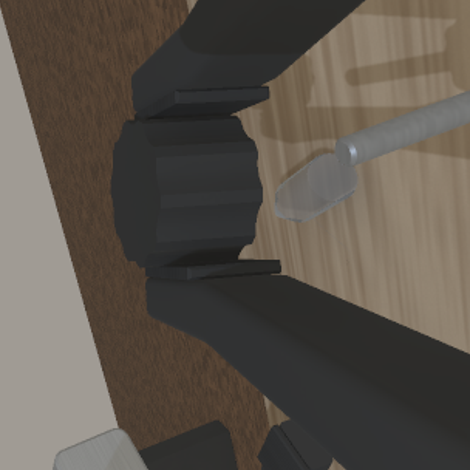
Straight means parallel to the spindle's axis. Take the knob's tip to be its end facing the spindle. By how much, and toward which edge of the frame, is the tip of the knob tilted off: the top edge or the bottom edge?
16° toward the bottom edge
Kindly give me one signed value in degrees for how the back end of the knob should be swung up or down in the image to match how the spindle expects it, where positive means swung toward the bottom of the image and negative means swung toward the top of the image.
+16°
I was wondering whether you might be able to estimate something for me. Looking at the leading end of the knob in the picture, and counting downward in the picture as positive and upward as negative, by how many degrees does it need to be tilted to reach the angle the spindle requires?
-16°
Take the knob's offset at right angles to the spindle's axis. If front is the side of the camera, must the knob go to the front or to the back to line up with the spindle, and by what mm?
To the back, 2.5 mm.
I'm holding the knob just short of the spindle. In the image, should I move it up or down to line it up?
down
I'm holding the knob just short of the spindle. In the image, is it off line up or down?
up
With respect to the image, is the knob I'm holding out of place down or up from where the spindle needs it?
up
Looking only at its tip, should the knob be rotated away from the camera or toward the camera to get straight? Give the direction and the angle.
Toward the camera, 2°
